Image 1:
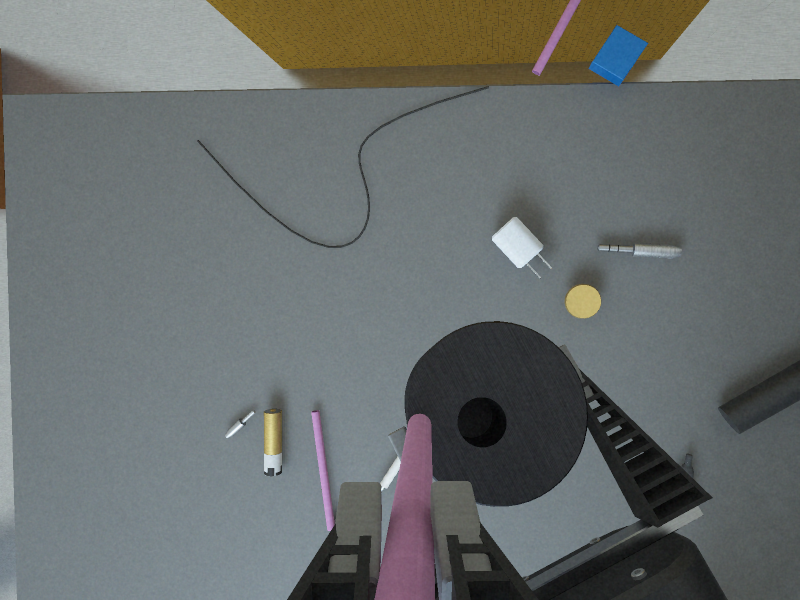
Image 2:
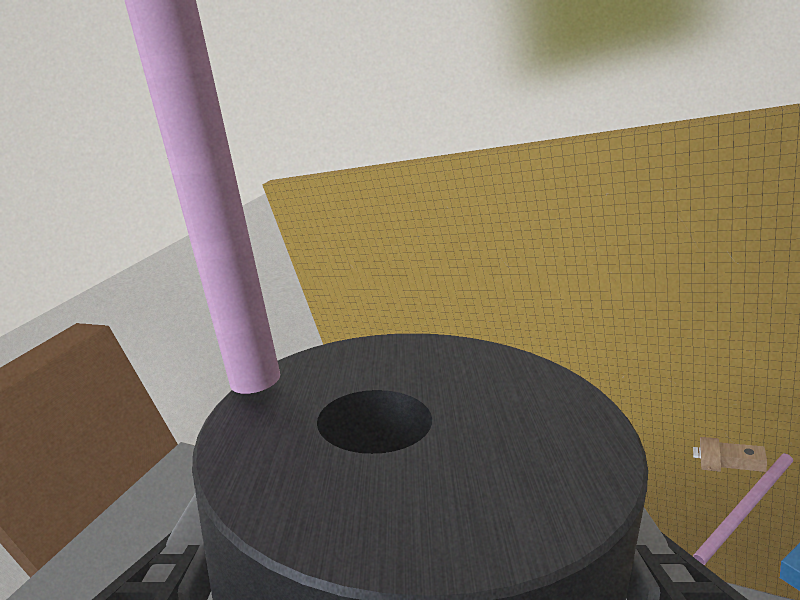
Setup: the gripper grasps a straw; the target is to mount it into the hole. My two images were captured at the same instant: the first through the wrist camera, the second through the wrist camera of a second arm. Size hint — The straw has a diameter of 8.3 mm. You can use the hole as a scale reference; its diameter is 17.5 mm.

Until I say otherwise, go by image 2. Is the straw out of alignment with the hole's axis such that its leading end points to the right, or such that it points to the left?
Right
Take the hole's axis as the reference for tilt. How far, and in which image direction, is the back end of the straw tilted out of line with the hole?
6° to the left
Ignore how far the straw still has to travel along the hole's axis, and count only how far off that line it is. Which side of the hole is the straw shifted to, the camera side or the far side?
The far side, 13 mm.
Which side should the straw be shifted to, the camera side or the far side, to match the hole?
The camera side, 13 mm.
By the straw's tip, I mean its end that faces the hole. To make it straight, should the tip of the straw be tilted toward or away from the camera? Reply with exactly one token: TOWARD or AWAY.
TOWARD
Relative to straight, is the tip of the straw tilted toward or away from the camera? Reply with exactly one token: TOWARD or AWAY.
AWAY
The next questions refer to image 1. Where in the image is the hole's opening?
[482, 422]
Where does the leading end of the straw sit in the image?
[419, 425]
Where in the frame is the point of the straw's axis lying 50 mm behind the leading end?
[416, 466]
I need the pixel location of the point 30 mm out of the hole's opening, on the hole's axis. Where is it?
[497, 431]
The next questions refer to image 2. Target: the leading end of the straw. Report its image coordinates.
[255, 379]
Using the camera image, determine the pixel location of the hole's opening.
[374, 418]
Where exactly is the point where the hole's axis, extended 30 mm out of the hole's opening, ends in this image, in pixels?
[371, 224]
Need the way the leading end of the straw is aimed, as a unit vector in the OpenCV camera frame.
[0.10, 0.91, 0.41]
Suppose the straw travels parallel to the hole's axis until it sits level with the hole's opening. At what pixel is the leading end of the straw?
[256, 388]
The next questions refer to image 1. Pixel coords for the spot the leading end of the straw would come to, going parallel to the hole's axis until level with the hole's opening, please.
[419, 425]
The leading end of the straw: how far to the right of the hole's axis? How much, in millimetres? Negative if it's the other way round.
-22
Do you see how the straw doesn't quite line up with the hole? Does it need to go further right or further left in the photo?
It needs to go further right.
